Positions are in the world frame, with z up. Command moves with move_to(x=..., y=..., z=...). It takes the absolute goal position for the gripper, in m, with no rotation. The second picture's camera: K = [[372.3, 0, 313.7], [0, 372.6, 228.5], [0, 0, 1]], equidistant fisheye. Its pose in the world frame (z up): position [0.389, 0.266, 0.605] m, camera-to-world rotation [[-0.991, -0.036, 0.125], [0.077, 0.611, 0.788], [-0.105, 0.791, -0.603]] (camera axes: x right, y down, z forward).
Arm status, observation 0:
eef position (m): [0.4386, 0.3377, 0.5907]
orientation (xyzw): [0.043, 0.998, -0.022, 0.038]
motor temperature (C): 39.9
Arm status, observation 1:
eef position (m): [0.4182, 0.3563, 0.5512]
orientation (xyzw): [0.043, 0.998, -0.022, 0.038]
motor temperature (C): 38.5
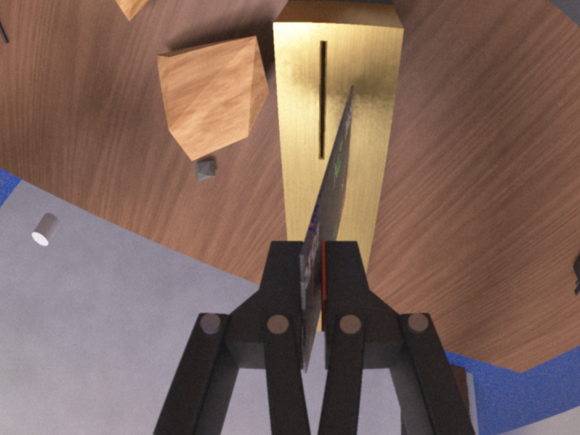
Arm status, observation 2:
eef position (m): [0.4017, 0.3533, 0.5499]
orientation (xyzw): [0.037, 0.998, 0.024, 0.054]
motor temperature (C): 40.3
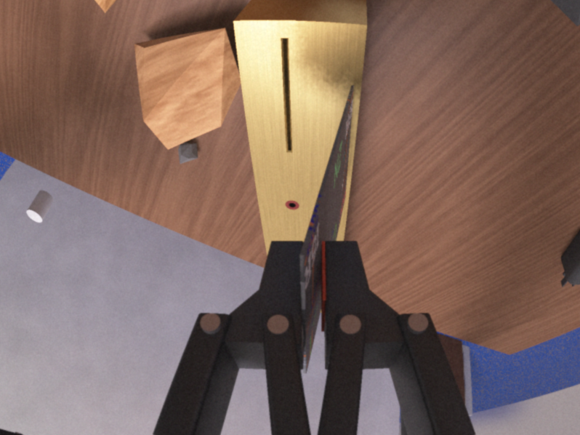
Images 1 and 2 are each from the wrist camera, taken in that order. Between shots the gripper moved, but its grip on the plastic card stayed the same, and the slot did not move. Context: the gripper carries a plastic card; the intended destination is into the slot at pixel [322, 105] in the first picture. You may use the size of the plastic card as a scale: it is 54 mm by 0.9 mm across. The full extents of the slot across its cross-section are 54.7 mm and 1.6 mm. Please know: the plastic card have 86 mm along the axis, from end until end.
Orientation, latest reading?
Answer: [0.037, 0.998, 0.024, 0.054]

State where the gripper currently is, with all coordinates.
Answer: [0.4017, 0.3533, 0.5499]

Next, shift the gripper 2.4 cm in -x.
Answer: move_to(x=0.3777, y=0.3533, z=0.5499)

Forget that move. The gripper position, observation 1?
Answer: [0.4182, 0.3563, 0.5512]
